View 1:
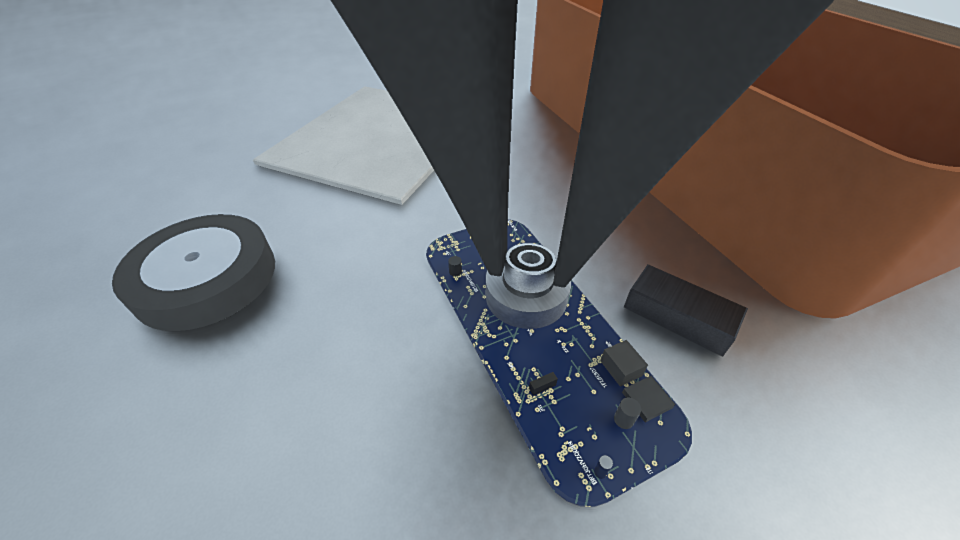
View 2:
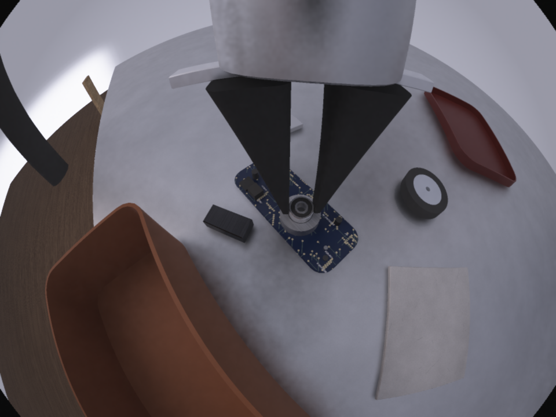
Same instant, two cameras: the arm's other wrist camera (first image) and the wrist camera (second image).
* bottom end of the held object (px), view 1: (528, 276)
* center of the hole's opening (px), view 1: (528, 278)
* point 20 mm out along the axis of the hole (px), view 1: (533, 236)
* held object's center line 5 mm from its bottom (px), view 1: (530, 265)
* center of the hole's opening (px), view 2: (300, 212)
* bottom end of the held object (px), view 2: (300, 211)
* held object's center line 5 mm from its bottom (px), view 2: (301, 208)
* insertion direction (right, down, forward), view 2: [0.03, 0.48, 0.88]
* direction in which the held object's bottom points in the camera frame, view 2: [0.03, 0.38, 0.93]
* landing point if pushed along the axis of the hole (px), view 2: (300, 212)
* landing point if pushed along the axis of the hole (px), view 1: (528, 278)
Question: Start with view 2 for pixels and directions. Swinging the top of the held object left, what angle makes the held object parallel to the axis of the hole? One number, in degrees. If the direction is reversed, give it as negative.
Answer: 1
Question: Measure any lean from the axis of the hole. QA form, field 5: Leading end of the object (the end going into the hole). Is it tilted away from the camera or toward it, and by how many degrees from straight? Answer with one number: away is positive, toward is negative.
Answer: 6°
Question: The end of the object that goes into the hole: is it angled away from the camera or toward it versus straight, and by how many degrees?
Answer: Away from the camera, 6°
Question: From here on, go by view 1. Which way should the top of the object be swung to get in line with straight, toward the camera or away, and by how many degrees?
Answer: Toward the camera, 7°
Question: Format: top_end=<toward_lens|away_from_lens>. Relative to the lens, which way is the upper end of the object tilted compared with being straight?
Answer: top_end=away_from_lens
